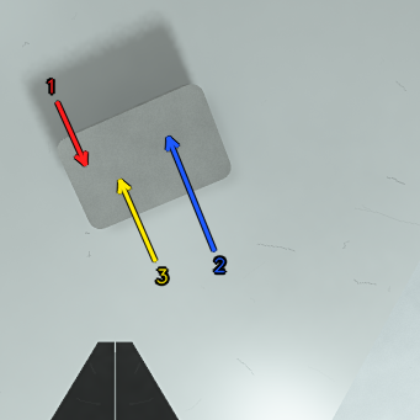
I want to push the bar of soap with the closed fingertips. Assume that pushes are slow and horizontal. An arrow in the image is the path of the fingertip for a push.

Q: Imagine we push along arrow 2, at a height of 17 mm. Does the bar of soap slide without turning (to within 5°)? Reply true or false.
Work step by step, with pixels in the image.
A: The push goes from (213, 249) to (168, 138).
In the image, it goes mostly up.
The center of mass is at (143, 156).
The push's line passes right of the center of mass.
Pushing up, right of the center of mass, turns it counterclockwise.
Answer: false
